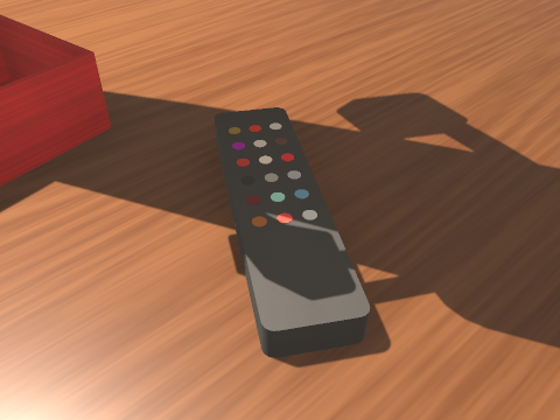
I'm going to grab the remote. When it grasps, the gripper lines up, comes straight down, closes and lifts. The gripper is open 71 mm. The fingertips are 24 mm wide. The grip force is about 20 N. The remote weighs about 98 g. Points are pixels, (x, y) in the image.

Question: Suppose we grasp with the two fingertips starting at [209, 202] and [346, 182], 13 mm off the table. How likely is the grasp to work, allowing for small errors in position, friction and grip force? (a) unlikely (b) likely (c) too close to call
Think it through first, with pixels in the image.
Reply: Way in: clear.
The fingers overlap it by 4 mm from their tips.
Width at the pads: 43 mm
Once gripped, the pads press on it head-on.
Weight: about 98 g
Center of mass: [276, 205], 4 mm horizontally from the middle of where it's gripped
The pads can hold that.
Answer: b
